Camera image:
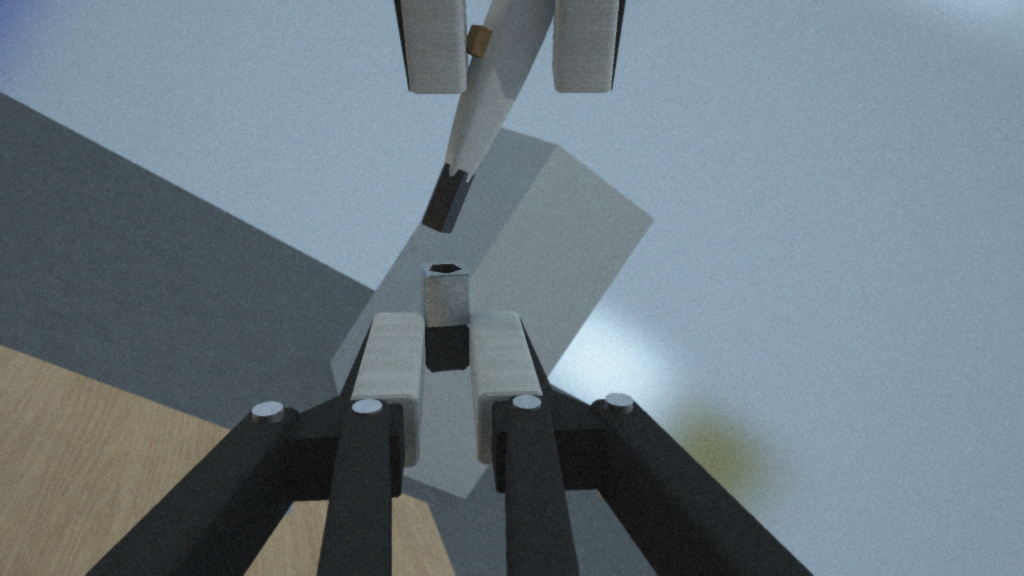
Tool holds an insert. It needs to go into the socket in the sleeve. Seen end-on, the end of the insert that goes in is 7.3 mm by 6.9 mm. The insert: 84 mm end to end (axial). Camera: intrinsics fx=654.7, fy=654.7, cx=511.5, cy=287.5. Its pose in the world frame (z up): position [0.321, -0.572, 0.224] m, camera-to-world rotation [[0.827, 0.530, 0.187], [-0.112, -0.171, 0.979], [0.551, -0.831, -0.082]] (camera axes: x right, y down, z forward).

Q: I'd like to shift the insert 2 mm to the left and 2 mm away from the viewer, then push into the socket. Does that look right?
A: Not yet. That move goes the wrong way. Tilt the insert's tail end 22 deg to the left and 4 deg toward the viewer, pivoting on its leading end. Roll it 11 deg clockwise, as seen from its tail end. Move the insert 2 mm to the right and 2 mm away from the viewer. Then guide it straight in.

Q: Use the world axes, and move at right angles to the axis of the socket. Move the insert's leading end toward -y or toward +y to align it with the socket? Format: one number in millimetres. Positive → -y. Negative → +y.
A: -2

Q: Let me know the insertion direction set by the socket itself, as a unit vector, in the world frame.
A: [0.54, 0.16, -0.83]

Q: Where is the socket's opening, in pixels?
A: (444, 268)

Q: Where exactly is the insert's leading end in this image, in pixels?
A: (434, 227)

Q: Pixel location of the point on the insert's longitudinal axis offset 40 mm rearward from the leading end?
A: (506, 49)

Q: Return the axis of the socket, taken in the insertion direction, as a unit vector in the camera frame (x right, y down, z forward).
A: [-0.03, 0.95, 0.33]

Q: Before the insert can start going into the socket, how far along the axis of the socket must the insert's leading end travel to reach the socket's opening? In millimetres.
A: 10 mm

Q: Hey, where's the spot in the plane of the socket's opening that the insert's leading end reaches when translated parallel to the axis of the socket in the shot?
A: (435, 270)
